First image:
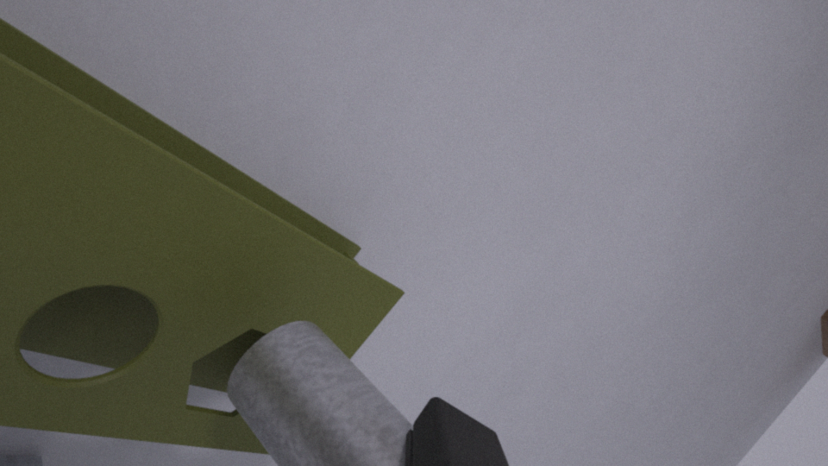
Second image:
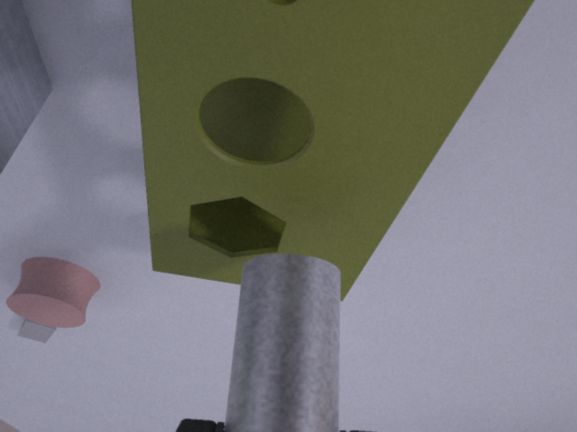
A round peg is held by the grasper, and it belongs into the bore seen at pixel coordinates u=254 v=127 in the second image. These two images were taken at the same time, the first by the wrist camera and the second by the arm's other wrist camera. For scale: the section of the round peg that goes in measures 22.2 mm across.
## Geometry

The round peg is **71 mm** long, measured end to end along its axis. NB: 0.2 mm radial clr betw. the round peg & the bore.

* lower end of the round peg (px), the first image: (277, 364)
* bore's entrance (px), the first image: (94, 337)
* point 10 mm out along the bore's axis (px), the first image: (104, 373)
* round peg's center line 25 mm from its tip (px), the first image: (353, 454)
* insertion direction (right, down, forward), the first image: [-0.57, -0.50, 0.65]
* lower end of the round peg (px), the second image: (291, 272)
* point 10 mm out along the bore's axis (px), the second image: (247, 164)
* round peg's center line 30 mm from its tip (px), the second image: (282, 416)
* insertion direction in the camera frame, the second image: [0.08, -0.79, 0.61]
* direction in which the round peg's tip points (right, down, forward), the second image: [0.06, -0.89, 0.45]
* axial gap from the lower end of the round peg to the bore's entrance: 15 mm
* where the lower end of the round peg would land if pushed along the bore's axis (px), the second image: (295, 219)
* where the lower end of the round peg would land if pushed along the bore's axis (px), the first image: (250, 319)

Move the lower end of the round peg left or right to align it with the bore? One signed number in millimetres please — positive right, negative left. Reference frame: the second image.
-11

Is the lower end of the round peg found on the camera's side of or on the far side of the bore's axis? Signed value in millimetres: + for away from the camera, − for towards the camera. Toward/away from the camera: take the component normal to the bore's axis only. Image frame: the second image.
28

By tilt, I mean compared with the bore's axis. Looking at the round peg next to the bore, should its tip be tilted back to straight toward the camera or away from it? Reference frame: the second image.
Its tip should be tilted back away from the camera.

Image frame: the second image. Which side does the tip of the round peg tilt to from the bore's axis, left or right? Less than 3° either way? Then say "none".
none

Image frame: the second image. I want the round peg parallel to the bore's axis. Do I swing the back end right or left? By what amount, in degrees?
left, 1.8°
